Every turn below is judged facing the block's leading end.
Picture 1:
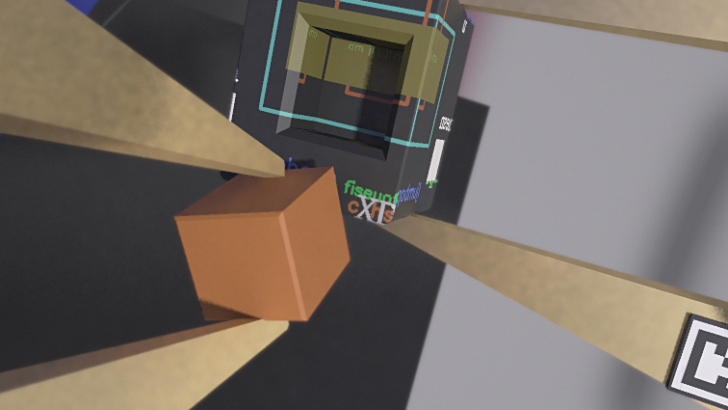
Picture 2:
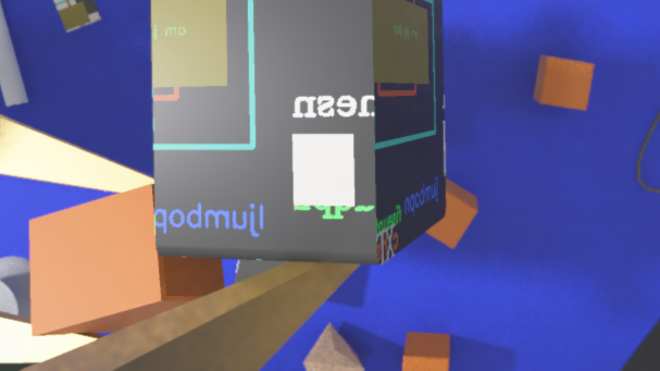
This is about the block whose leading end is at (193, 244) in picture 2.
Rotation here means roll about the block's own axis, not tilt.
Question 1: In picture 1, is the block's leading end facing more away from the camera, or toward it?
Away
